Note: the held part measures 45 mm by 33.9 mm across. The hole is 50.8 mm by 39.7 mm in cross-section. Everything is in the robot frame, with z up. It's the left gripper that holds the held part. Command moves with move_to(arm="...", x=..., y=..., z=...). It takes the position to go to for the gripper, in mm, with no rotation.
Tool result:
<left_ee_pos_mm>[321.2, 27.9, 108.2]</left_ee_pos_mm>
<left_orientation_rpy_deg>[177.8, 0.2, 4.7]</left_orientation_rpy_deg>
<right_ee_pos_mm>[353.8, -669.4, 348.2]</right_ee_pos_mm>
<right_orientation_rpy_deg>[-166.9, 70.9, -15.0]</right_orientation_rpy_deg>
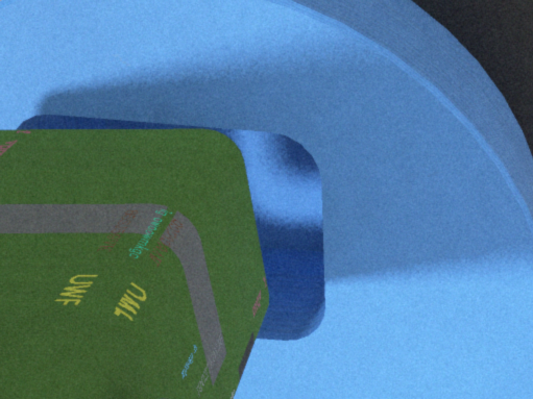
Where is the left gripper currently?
[321.2, 27.9, 108.2]
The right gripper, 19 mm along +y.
move_to(arm="right", x=353.8, y=-650.4, z=348.2)
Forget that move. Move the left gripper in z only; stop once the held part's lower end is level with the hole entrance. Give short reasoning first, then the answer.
Now at [321.2, 27.9, 108.2]
Move by [0.0, 0.0, -10.5]
x: 321.2 + 0.0 = 321.2
y: 27.9 + 0.0 = 27.9
z: 108.2 - 10.5 = 97.7
=> move_to(arm="left", x=321.2, y=27.9, z=97.7)
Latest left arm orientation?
[177.8, 0.2, 4.7]
